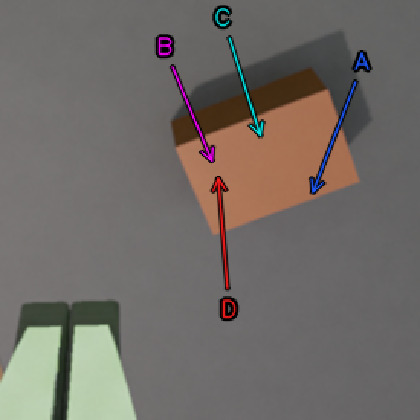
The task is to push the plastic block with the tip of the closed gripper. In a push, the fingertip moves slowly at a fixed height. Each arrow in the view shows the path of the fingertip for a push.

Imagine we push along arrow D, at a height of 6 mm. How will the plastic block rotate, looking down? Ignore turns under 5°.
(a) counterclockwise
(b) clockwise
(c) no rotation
b
